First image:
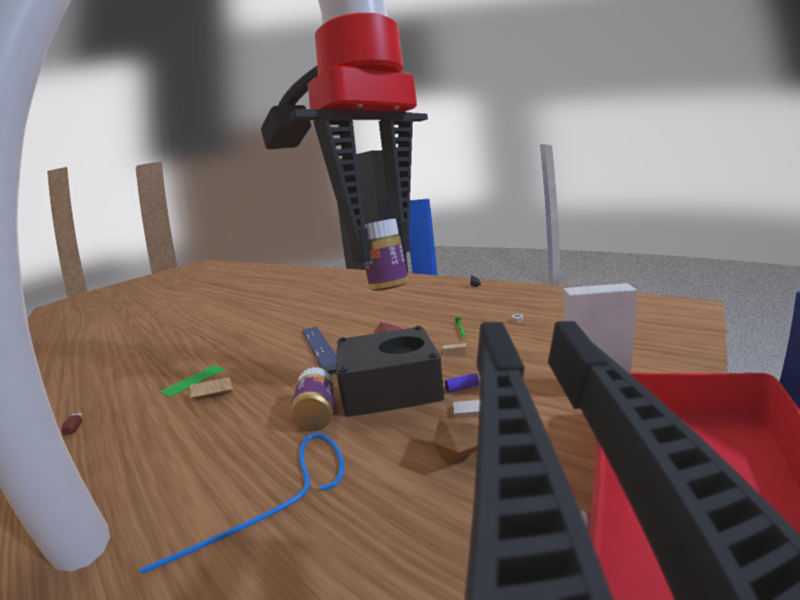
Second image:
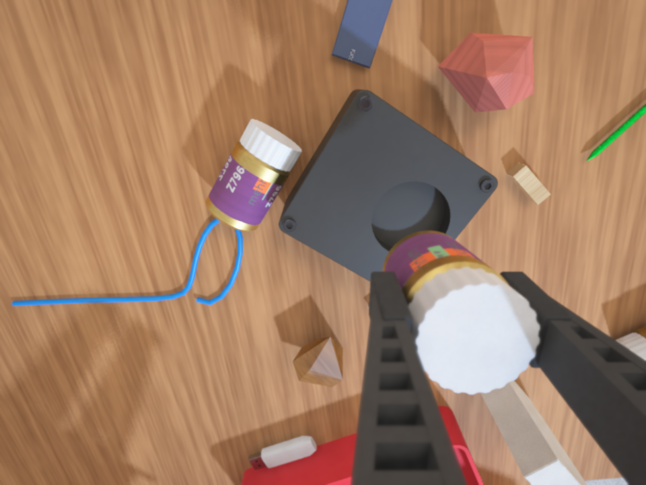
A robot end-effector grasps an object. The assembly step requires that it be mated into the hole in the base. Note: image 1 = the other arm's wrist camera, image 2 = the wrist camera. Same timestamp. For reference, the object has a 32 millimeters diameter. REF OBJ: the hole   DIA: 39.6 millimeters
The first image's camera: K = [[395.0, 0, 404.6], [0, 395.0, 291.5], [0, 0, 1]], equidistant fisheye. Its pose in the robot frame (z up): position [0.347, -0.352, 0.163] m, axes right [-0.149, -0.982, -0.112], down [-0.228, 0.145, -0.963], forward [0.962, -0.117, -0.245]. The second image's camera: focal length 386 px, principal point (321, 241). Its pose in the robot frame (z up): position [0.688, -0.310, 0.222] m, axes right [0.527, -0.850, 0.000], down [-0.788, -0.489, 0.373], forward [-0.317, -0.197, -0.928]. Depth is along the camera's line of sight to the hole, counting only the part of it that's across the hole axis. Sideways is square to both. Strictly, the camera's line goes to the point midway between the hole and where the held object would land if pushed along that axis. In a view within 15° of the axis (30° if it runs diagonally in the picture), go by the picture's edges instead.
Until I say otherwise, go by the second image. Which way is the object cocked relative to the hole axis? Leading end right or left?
left
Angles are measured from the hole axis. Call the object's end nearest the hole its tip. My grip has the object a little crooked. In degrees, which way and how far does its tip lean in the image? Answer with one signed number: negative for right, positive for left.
4°
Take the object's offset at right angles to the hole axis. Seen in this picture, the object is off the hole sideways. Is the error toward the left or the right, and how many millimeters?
Toward the left, 6 mm
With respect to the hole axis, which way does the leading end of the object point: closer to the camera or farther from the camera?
farther
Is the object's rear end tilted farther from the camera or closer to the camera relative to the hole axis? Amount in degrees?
6° closer
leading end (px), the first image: (389, 286)
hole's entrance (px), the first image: (401, 344)
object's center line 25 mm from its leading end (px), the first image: (383, 256)
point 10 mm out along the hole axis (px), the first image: (400, 333)
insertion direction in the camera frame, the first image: [0.11, 0.96, 0.25]
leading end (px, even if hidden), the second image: (423, 270)
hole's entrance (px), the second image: (410, 220)
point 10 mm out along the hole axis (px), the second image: (415, 226)
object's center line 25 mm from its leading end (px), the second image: (444, 297)
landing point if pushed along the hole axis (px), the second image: (398, 223)
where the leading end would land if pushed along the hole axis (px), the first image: (397, 347)
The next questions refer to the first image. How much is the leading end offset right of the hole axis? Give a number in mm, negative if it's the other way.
-4
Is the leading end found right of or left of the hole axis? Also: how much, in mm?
4 mm left
